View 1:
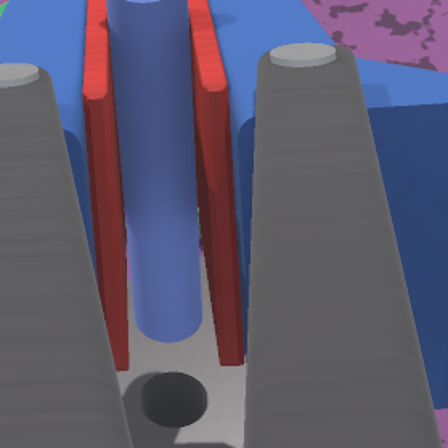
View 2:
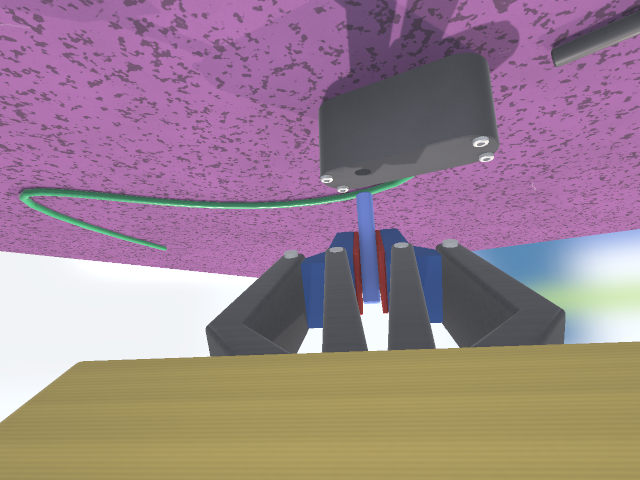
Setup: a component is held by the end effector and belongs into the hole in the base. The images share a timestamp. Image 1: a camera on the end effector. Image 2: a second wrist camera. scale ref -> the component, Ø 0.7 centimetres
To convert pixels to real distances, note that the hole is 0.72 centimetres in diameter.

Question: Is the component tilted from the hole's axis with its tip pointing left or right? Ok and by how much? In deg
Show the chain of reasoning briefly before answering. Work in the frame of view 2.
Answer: Tip at [364, 194]
30 mm back along its center line: [369, 262]
If it were straight, that would be at [367, 262]
The difference has a component of 1.5 px right
At about 2.42 px/mm, that's 1.5 / 2.42 = 0.6 mm
Its tail end leans asin(0.6 / 30) = 1° that way, so its tip points left
So: 1° left

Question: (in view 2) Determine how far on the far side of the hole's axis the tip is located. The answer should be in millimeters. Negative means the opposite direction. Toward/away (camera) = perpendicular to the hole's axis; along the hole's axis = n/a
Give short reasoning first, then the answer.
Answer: View 2: tip at [364, 194], hole at [362, 172]
View 1: tip at [168, 318], hole at [173, 399]
Let g be the gap along the axis, d the offset away from view 2's camera, and s the offset to the right in view 2
s ≈ 0.1 mm
In view 2 it looks 9.3 mm out along the axis: 0.92 g + 0.38 d = 9.3
In view 1 it looks 8.1 mm out along the axis: 0.6 g + 0.8 d - 0.02 s = 8.1
Solving: g = 8.6 mm, d = 3.7 mm
So: +3.7

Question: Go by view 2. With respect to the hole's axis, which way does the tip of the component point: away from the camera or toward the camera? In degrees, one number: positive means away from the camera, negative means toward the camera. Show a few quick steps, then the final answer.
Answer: If it were straight, the component would be seen about 71° from end-on
It's seen about 69° from end-on
Its tail end leans 71 - 69 = 2° toward the camera, so its tip points away from the camera
So: +2

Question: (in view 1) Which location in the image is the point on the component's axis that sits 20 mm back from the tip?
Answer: [159, 187]

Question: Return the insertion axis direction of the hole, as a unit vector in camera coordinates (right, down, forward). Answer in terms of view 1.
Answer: [0.11, 0.75, 0.65]

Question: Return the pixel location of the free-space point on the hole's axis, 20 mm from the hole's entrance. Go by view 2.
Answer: [365, 217]

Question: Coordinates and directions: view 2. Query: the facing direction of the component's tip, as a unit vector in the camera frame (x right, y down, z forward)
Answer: [-0.04, -0.97, 0.24]

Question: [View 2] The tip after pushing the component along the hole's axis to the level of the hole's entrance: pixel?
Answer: [363, 175]

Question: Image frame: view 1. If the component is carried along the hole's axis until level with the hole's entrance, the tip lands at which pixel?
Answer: [170, 370]

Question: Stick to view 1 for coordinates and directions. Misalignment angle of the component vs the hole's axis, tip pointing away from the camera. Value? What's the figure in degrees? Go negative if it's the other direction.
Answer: +1

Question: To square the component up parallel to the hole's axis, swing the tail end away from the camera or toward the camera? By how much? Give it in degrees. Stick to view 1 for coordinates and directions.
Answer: 1° away

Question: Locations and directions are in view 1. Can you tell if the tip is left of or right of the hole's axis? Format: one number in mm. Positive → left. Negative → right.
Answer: +0.2

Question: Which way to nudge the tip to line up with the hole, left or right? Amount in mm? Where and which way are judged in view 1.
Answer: 0.2 mm right
